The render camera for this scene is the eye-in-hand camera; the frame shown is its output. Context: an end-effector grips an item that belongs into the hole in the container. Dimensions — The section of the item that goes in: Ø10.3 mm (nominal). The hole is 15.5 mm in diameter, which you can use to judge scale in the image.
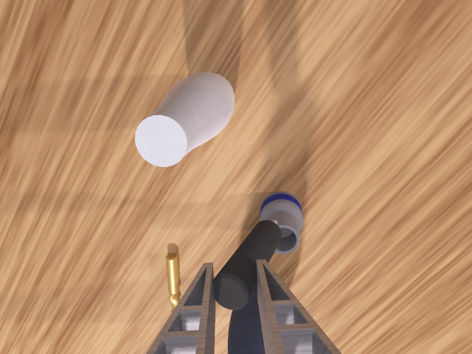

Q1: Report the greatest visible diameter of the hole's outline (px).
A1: 28 px
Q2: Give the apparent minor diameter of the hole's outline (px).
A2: 24 px
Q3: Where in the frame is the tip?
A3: (275, 222)
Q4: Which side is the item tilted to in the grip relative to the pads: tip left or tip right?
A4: right
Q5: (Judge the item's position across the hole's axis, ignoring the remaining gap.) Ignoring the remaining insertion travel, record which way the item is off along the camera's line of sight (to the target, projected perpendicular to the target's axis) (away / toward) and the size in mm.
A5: Toward, 12 mm
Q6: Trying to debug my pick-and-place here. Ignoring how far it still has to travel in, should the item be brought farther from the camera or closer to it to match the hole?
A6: Farther
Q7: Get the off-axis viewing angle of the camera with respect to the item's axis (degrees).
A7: 25.3°
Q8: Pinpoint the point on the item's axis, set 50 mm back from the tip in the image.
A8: (246, 265)
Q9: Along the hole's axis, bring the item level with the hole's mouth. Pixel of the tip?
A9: (275, 220)
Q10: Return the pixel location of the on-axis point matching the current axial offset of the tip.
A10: (282, 241)
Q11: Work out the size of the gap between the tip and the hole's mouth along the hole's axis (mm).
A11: 2 mm
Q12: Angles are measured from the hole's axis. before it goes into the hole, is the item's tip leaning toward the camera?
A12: no
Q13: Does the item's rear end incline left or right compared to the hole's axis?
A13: left
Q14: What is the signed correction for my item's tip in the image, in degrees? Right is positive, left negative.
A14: -13.9°
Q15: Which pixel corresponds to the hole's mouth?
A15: (282, 239)
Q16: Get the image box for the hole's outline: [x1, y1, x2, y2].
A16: [268, 227, 296, 251]
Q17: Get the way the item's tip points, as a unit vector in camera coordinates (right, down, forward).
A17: [0.35, -0.24, 0.91]
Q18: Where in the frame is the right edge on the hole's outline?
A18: (296, 239)
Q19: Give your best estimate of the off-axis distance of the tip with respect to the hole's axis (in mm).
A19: 13 mm
